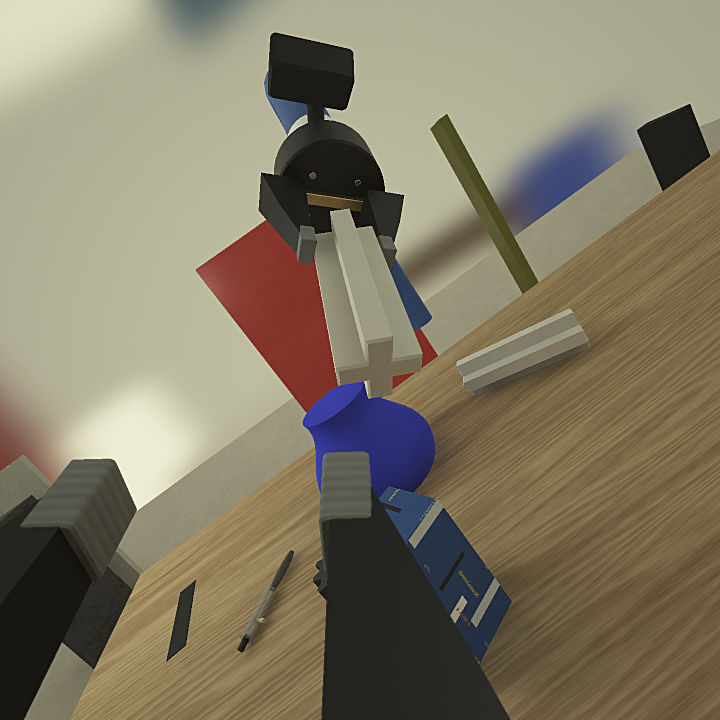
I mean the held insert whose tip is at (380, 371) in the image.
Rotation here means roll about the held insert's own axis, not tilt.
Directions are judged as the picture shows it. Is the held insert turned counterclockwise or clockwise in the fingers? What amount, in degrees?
counterclockwise, 16.7°
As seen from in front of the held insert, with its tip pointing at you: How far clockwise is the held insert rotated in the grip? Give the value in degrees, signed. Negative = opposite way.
-16.7
